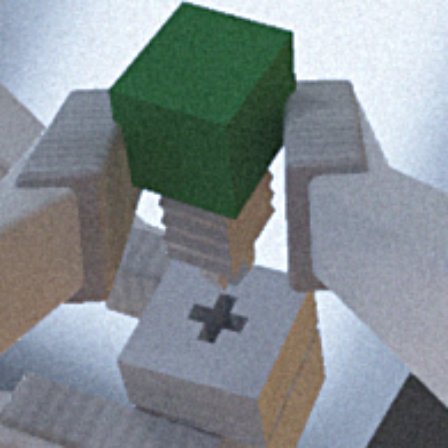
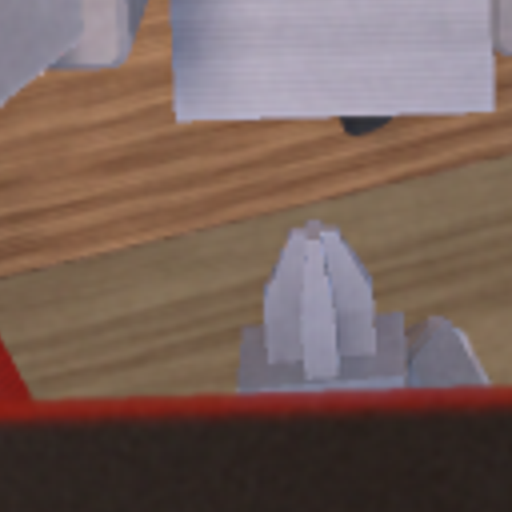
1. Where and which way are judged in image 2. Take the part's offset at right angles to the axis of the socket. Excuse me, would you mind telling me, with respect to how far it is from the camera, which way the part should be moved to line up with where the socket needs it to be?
Nearer the camera
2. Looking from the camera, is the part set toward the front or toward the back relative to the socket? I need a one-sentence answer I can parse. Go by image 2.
It is set toward the back.
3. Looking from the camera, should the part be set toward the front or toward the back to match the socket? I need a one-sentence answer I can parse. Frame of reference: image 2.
It should be set toward the front.
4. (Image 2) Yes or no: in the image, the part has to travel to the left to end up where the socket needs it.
No
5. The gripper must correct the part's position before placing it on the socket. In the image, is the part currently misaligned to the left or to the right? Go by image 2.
To the left
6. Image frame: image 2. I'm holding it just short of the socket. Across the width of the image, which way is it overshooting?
To the left.
